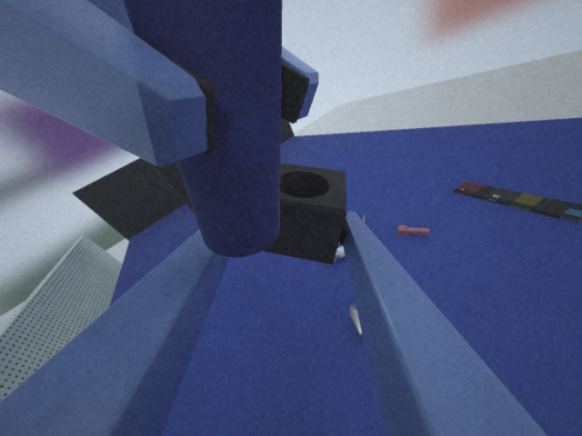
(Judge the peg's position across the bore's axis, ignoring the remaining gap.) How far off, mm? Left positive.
19 mm
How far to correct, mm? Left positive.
-19 mm
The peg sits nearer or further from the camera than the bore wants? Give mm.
Nearer, 26 mm.
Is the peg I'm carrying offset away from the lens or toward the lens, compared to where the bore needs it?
It's offset toward the lens.
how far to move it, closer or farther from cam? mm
farther, 26 mm
